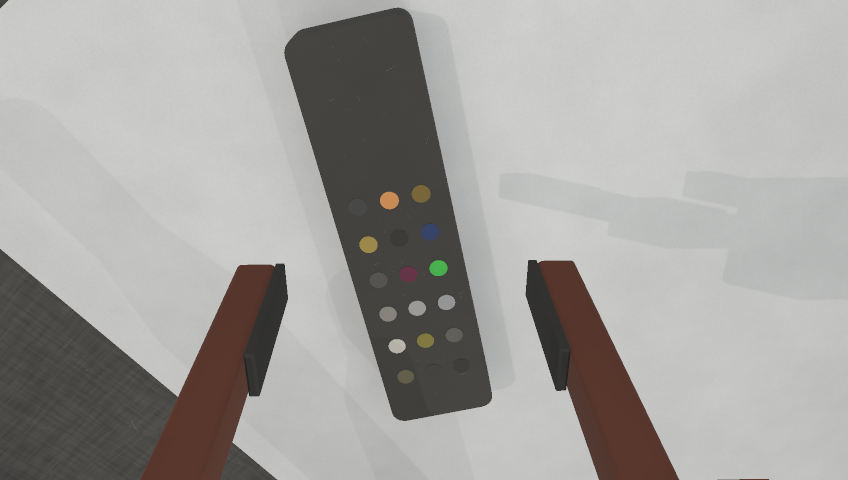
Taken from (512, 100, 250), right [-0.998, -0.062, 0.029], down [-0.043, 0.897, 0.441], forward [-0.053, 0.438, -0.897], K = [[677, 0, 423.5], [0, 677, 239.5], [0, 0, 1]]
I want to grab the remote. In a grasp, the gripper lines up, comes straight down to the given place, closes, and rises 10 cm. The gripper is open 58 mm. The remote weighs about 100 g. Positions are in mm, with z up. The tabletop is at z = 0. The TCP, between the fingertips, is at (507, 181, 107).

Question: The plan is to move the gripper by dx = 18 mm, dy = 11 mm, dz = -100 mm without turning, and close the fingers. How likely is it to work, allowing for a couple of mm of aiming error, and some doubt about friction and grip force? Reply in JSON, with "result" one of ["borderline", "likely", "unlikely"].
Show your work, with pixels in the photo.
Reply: Open fingertips: (279, 173) and (433, 172)
Their height above the table: 7 mm
Way in: a finger hits the remote at (435, 193).
Answer: {"result": "unlikely"}

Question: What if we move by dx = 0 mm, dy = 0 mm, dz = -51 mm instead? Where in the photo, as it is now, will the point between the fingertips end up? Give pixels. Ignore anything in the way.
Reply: (406, 198)

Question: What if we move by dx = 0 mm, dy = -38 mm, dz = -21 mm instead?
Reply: (414, 100)

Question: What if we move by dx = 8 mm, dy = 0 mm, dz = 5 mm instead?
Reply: (372, 288)

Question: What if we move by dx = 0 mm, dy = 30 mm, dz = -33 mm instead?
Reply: (401, 312)
